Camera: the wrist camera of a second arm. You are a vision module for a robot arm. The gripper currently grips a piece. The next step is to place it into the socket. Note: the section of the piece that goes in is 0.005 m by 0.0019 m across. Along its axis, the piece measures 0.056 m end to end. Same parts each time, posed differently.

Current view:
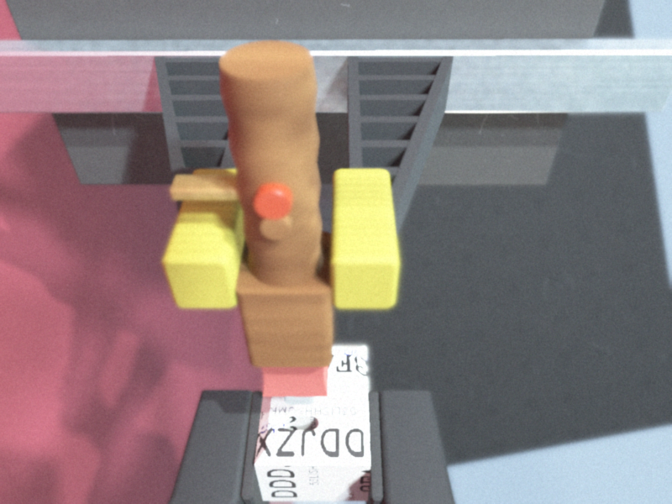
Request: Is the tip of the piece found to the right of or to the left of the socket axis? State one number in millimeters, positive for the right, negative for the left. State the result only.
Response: 0.0

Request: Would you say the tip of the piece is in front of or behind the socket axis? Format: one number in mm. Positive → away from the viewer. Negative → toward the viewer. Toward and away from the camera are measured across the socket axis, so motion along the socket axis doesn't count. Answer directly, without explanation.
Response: 0.0
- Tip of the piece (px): [299, 400]
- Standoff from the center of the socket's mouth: 6.9 mm

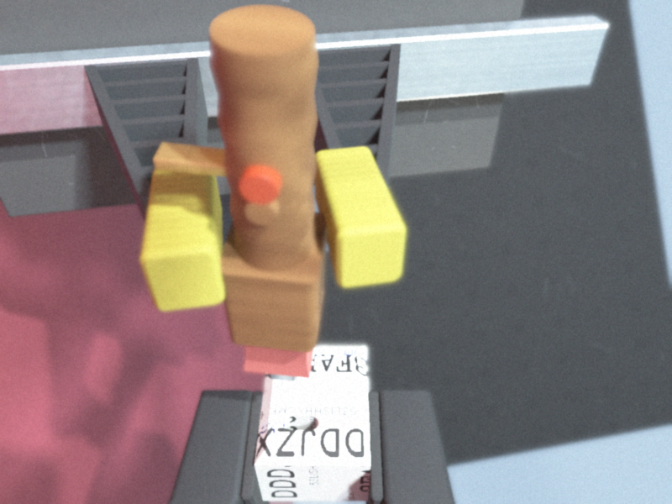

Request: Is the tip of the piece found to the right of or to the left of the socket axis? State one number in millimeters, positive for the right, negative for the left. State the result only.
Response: -2.2

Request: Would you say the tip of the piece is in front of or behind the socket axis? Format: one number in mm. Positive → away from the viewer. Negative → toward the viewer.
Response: 2.2
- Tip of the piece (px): [282, 375]
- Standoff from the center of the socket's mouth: 11.1 mm

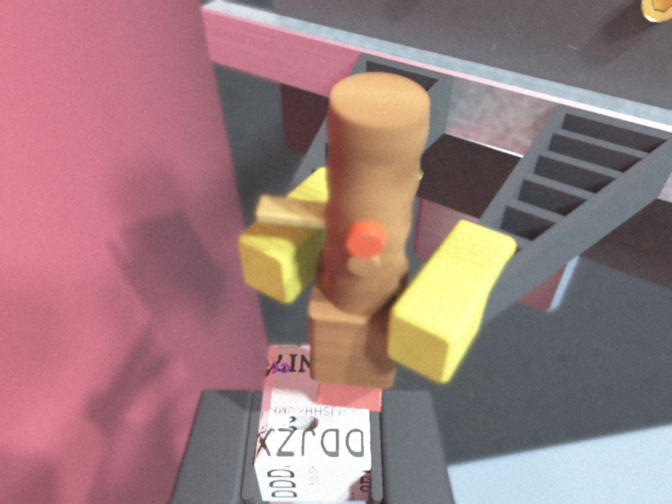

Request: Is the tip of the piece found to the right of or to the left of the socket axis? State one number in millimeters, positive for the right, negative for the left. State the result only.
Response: 7.7

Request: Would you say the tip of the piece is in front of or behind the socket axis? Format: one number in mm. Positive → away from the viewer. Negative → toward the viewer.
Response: -0.9
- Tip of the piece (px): [347, 405]
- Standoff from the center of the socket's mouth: 5.9 mm

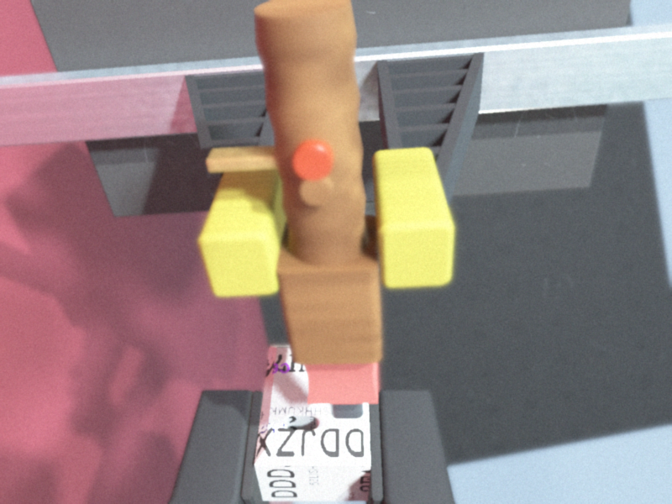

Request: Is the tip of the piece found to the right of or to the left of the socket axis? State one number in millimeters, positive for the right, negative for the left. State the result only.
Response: 7.2

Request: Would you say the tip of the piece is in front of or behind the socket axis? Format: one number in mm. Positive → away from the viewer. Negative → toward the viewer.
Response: -5.5
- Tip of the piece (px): [347, 413]
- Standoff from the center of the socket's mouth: 11.5 mm

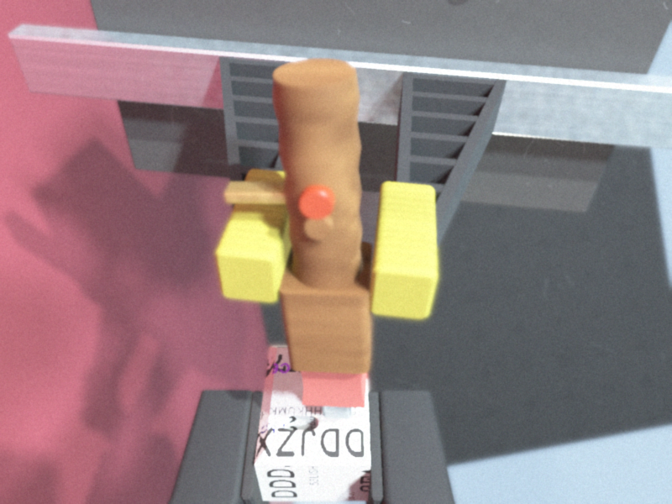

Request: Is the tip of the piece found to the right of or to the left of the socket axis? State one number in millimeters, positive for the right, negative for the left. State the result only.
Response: 6.0

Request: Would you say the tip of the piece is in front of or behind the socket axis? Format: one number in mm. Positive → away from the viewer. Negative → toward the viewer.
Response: -1.2
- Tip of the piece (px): [337, 414]
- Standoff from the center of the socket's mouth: 3.8 mm
